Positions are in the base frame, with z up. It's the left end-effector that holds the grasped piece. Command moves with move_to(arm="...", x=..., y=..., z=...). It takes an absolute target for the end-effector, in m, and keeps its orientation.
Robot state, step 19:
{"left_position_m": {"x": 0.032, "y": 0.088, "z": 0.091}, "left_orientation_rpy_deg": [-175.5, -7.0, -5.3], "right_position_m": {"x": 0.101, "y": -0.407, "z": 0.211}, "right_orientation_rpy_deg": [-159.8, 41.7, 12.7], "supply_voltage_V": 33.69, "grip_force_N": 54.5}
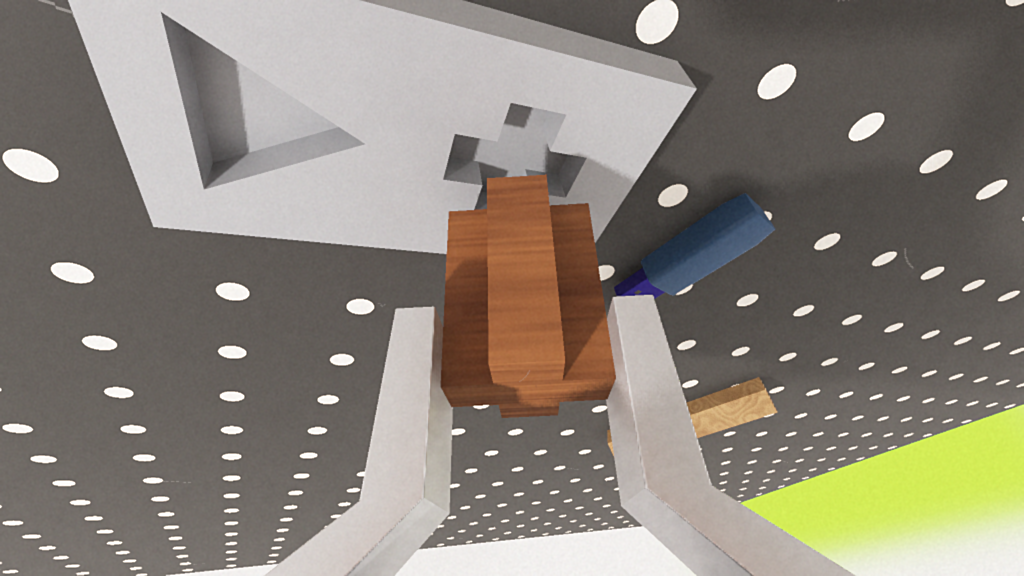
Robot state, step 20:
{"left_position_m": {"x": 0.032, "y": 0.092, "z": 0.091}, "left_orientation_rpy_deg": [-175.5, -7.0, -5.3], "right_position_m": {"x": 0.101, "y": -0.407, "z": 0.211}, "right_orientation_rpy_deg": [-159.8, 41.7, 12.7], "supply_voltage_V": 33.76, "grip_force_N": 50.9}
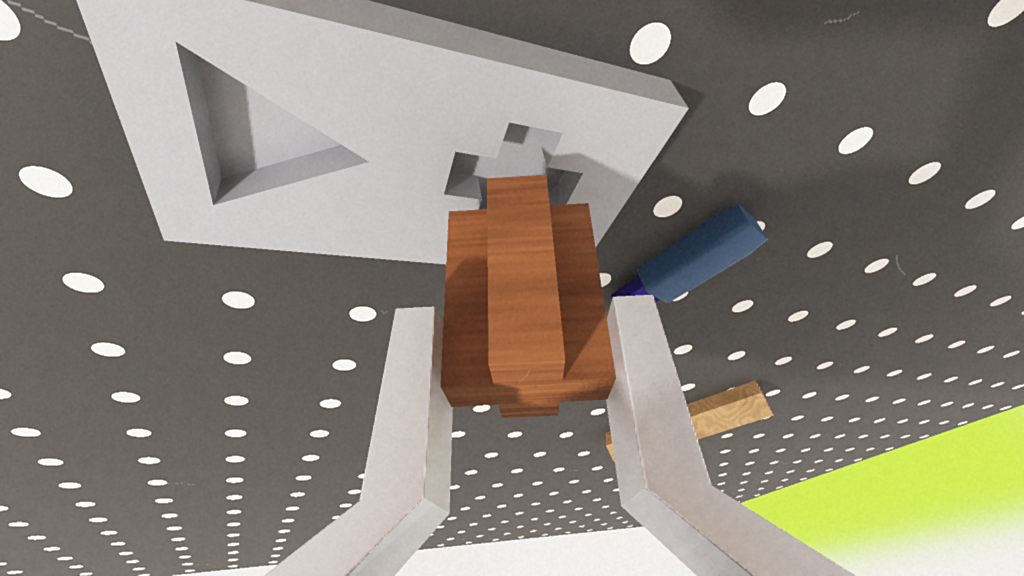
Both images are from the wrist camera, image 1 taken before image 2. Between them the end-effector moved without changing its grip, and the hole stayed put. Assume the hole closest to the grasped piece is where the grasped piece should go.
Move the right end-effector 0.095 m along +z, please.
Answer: move_to(arm="right", x=0.101, y=-0.407, z=0.306)

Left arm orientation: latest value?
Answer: [-175.5, -7.0, -5.3]

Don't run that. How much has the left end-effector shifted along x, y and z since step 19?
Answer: {"x": 0.000, "y": 0.004, "z": 0.000}
